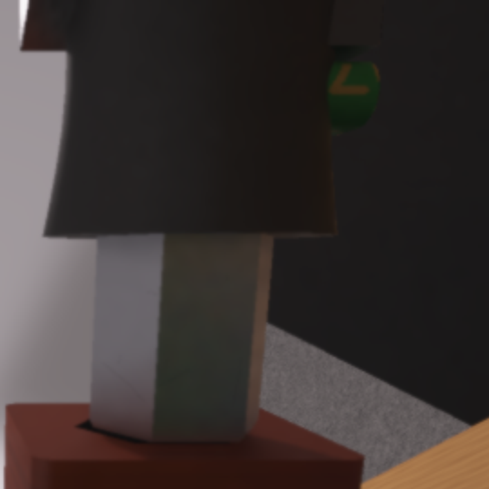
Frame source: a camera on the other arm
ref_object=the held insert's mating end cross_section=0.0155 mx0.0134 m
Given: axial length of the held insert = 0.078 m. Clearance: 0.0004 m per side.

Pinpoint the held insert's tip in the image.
(173, 427)
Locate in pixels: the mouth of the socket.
(159, 426)
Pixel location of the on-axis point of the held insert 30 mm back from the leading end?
(195, 78)
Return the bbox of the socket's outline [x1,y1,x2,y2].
[77, 412, 242, 443]
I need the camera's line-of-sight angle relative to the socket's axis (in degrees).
78°
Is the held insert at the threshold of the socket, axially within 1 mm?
Yes
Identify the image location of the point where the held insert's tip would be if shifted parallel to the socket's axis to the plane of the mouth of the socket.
(172, 434)
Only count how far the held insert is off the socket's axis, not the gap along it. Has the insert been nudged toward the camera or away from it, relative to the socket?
Toward it
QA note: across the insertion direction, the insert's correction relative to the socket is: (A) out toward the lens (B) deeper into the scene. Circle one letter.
B
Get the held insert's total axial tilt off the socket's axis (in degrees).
1°
